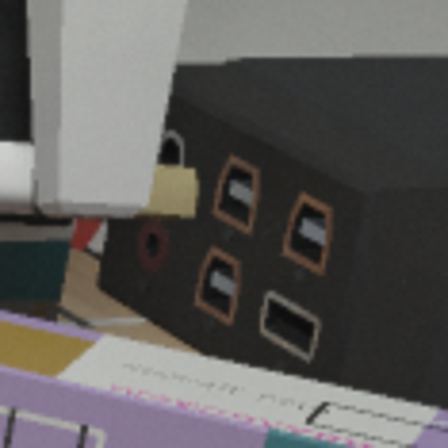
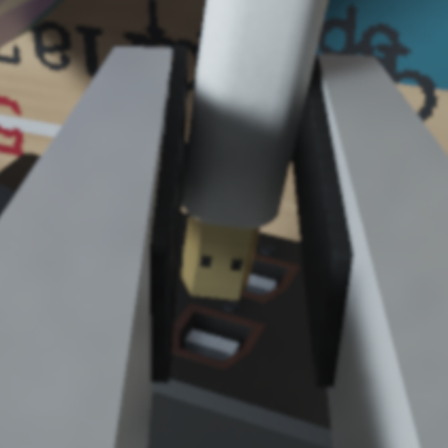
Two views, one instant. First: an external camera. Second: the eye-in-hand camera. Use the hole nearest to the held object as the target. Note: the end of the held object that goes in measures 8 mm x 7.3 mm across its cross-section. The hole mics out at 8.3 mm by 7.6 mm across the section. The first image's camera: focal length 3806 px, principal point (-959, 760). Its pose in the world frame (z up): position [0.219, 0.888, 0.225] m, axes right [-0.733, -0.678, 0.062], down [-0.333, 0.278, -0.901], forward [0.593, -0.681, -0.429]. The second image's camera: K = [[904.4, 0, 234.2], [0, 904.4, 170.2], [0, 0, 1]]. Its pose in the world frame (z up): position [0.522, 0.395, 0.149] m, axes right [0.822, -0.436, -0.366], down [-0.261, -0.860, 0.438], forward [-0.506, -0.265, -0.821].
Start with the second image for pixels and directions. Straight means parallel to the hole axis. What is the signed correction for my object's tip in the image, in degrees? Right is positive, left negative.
6°

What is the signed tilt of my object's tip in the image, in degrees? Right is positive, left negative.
-6°

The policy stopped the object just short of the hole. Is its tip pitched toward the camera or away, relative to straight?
Its tip is pitched away from the camera.

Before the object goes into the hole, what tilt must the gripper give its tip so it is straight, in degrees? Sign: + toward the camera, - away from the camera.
+7°

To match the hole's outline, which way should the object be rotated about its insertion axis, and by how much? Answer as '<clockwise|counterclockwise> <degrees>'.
clockwise 22

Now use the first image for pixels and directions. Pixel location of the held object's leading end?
(185, 194)

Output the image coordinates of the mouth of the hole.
(237, 193)

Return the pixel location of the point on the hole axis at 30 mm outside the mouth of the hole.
(63, 198)

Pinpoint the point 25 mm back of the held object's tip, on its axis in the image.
(31, 179)

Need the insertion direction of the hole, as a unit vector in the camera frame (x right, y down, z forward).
[0.96, -0.07, 0.28]

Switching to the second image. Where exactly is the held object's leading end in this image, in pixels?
(215, 277)

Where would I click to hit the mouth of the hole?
(212, 336)

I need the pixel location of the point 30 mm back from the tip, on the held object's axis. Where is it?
(255, 62)

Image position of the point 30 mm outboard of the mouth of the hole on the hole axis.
(223, 122)

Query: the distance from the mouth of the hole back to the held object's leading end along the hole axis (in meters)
0.0091 m

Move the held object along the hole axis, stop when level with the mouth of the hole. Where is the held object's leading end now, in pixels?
(212, 336)

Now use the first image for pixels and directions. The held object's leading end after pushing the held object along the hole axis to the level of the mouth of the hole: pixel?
(237, 193)

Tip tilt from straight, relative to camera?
6° toward the camera.
